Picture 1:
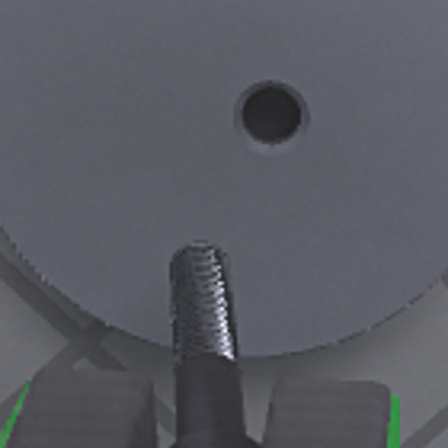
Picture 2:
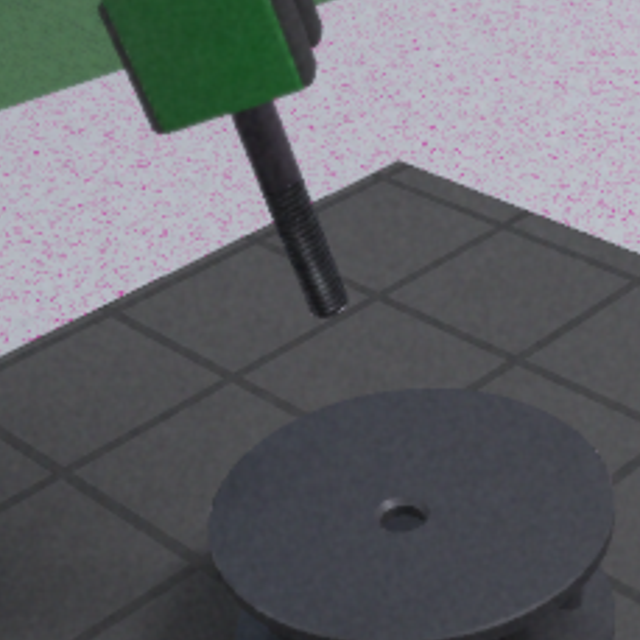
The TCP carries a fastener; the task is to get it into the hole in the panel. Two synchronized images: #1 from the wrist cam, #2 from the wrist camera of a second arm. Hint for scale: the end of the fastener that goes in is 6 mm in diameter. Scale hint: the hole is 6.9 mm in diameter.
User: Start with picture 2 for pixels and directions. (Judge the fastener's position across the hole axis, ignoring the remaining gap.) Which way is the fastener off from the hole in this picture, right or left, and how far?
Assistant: Left, 6 mm

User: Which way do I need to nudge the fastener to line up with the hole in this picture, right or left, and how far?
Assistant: Right, 6 mm

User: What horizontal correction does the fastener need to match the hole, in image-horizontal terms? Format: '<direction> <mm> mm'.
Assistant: right 6 mm

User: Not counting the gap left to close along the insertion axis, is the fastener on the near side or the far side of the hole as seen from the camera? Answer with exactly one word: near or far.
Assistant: far

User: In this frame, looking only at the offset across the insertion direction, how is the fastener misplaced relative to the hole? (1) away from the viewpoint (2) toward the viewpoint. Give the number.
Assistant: 1

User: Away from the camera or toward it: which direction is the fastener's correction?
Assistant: Toward the camera.

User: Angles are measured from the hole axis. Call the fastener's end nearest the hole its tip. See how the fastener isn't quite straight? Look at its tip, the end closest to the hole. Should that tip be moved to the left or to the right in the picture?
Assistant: Left

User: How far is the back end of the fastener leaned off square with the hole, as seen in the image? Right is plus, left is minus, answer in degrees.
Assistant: -11°

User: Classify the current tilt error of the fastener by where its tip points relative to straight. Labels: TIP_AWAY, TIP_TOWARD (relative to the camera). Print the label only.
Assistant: TIP_AWAY
